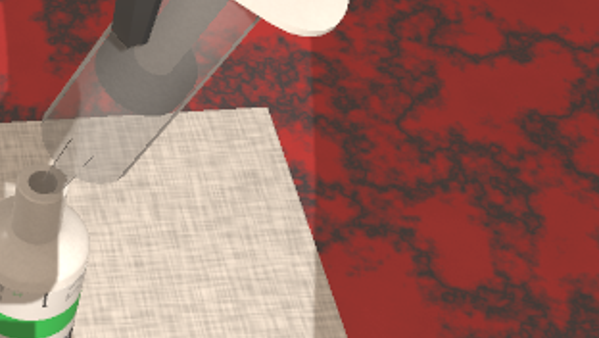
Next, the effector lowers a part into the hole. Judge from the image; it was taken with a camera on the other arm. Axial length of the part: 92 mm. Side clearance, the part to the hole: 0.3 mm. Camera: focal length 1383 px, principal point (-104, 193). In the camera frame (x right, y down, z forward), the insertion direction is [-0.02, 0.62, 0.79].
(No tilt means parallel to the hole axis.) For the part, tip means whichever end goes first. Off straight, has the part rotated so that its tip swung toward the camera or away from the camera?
Away from the camera
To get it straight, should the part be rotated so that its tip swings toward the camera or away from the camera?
Toward the camera
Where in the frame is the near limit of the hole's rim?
(40, 193)
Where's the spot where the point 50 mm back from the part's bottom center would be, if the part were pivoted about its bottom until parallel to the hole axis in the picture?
(82, 13)
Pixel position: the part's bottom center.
(52, 184)
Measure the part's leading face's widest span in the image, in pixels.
22 px
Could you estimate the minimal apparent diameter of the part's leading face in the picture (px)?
17 px
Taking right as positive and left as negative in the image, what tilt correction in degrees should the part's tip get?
18°
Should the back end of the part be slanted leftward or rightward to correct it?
It should be slanted leftward.
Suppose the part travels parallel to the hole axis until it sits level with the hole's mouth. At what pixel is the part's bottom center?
(51, 192)
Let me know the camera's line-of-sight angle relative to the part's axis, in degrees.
41 deg
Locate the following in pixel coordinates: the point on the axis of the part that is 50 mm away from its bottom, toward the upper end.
(165, 42)
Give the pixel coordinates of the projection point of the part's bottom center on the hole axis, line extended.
(44, 174)
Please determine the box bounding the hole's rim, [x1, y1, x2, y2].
[28, 171, 57, 194]
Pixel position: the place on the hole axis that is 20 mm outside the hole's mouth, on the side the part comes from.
(53, 120)
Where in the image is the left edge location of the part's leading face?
(42, 180)
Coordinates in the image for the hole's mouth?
(42, 182)
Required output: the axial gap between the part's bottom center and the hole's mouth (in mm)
2.8 mm
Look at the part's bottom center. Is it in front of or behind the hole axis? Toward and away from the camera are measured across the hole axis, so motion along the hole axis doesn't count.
In front
